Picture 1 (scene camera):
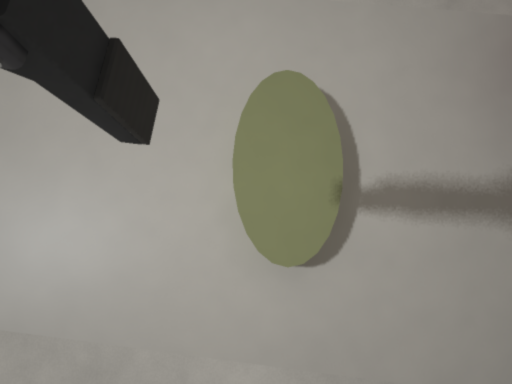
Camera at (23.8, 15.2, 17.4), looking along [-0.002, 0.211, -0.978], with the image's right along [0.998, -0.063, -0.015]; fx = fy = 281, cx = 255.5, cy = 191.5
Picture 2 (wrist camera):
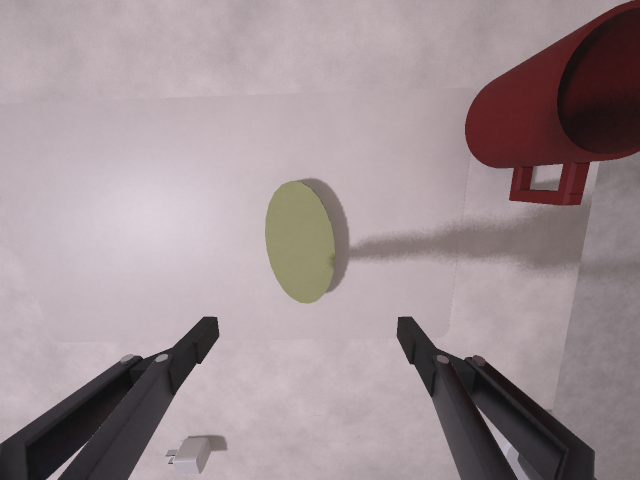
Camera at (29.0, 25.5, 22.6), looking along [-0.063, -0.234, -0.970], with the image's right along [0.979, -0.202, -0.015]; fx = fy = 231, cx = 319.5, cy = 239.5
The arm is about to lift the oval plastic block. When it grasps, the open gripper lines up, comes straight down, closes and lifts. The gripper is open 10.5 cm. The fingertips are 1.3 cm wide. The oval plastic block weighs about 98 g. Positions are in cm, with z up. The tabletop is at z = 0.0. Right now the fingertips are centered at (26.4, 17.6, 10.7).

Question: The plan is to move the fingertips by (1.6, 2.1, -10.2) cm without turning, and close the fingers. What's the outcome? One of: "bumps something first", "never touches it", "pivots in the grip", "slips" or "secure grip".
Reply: bumps something first
